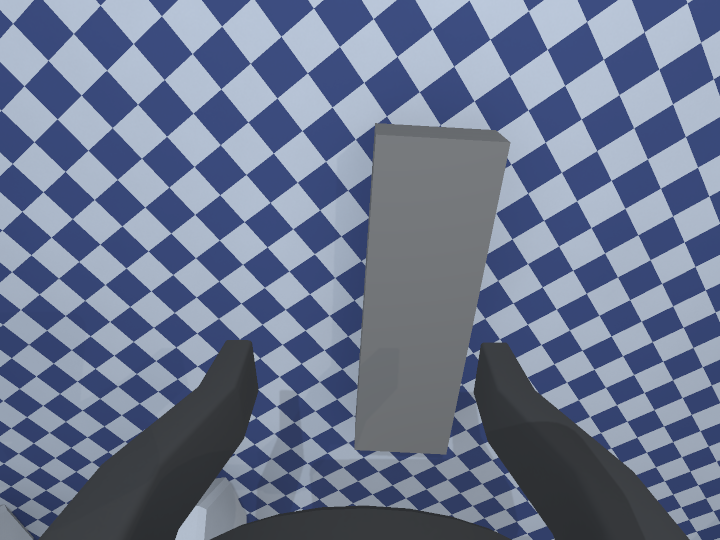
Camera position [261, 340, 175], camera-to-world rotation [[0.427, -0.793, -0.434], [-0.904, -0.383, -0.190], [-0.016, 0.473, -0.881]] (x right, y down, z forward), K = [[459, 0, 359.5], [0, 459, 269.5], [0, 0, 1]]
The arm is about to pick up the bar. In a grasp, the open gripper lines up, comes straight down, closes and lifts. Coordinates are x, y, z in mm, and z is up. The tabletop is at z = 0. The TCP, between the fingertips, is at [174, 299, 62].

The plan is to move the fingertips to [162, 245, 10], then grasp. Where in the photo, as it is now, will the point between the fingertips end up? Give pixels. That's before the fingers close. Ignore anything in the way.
[464, 351]

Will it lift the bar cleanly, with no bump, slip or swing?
No.
